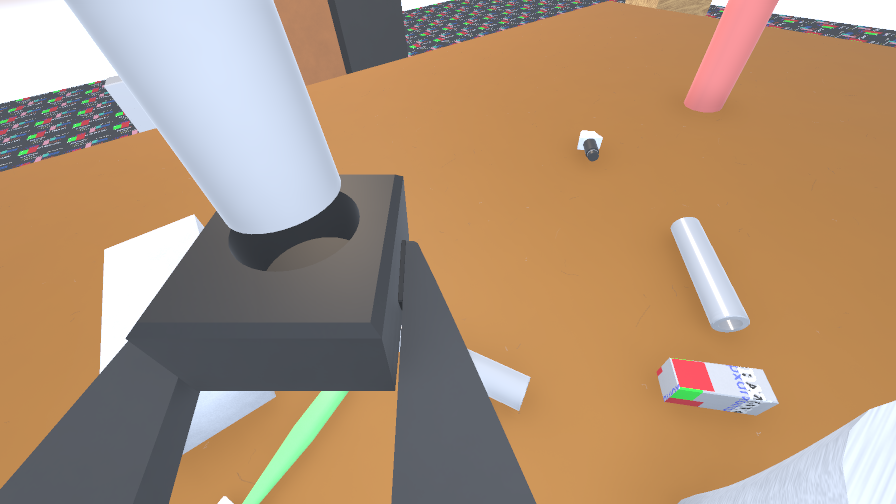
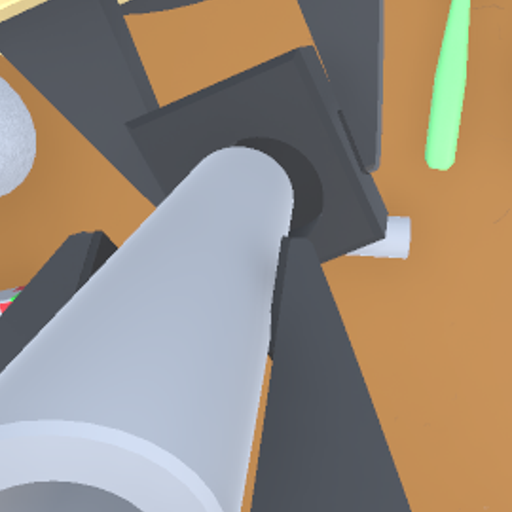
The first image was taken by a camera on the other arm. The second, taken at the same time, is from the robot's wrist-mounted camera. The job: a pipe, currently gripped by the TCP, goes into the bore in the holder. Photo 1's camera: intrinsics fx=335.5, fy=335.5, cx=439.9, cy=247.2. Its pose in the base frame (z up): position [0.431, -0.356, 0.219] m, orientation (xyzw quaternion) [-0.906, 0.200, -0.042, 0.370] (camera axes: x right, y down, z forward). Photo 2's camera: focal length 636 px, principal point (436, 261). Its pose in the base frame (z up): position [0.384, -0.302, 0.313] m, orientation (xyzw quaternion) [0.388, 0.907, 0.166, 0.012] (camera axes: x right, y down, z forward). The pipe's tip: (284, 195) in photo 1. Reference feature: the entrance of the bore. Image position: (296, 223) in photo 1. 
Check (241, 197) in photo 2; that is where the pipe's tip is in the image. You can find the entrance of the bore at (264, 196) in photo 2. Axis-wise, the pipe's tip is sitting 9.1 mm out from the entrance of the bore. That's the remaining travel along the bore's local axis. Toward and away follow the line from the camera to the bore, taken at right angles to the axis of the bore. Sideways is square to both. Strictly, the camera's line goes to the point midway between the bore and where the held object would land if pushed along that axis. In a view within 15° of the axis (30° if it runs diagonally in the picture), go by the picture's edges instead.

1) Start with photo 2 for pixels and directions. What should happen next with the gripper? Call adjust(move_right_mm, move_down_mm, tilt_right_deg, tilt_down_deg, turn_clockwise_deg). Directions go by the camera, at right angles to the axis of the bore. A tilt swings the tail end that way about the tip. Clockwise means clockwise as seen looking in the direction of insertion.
adjust(2.4, 2.0, -7, 0, 0)

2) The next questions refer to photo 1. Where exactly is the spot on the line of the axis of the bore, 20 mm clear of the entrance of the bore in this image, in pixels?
(257, 131)

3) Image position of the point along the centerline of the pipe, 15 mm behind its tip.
(239, 112)

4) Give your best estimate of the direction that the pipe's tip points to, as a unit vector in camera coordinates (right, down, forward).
[0.12, 0.72, 0.69]

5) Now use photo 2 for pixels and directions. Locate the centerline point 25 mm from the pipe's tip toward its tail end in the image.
(223, 234)

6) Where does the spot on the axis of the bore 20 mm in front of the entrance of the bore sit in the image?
(241, 222)

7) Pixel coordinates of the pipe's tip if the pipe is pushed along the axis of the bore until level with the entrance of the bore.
(252, 187)

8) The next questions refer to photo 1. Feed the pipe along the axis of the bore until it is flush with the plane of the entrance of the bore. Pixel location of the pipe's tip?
(299, 232)

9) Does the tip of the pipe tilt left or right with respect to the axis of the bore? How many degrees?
5° right

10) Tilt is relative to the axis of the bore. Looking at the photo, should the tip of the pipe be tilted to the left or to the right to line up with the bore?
To the left.
